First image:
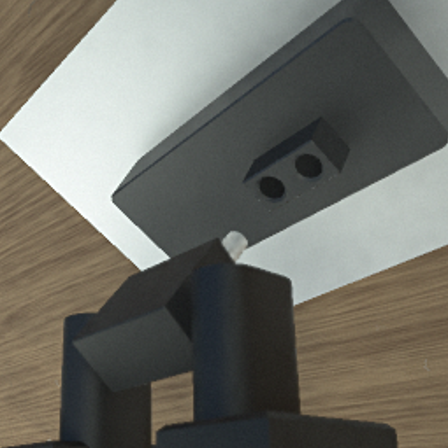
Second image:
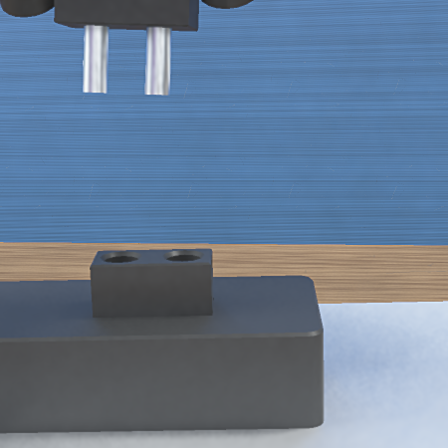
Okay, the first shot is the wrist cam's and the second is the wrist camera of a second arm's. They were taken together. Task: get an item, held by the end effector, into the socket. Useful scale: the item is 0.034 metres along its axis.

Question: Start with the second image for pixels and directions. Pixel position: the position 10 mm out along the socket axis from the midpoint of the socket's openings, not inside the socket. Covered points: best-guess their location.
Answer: (149,205)
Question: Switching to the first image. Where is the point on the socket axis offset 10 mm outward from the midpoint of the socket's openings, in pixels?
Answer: (276,204)
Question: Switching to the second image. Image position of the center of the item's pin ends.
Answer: (126,93)
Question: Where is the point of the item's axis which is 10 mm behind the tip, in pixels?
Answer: (127,39)
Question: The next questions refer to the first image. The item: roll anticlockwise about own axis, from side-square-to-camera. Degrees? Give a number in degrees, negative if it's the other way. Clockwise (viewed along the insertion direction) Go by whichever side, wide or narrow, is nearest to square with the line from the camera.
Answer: -23
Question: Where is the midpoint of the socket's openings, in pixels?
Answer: (288,179)
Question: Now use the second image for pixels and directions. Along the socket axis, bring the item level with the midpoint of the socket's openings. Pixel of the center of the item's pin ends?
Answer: (133,248)
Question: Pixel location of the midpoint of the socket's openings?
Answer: (152,256)
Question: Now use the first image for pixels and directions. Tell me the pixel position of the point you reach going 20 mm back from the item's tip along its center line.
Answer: (172,305)
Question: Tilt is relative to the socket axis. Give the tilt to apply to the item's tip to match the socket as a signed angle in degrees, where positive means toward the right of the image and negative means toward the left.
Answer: -6°
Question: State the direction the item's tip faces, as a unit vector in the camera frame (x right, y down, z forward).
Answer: [0.42, -0.56, 0.71]
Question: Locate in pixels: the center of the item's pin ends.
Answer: (215,250)
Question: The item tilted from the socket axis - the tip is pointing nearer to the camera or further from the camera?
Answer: Further
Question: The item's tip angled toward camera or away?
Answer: away
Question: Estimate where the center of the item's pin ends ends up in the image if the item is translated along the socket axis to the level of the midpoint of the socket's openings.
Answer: (259,167)
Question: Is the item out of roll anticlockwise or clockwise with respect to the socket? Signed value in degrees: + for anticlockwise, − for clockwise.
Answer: -6
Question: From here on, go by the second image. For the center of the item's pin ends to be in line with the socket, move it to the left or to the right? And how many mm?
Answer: Right, 3.5 mm
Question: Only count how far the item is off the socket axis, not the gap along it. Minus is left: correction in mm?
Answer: 3.5 mm
